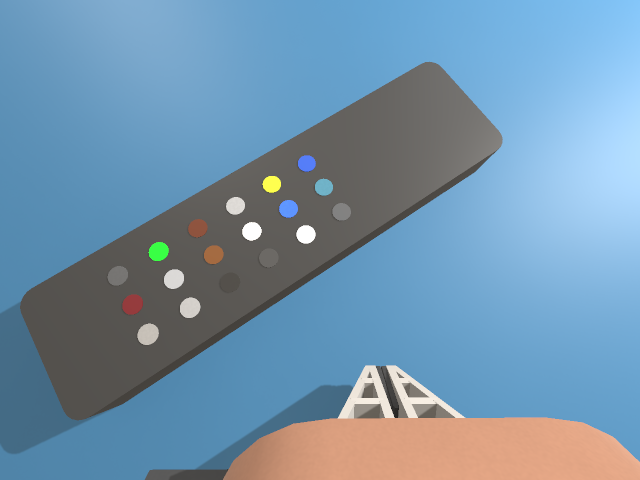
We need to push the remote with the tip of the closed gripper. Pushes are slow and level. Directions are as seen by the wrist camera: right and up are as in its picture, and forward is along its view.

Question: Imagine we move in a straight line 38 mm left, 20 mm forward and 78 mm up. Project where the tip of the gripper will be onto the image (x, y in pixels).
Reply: (282, 169)

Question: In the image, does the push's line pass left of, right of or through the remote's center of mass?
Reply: Right of it

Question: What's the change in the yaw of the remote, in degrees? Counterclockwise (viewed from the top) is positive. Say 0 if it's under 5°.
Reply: 21
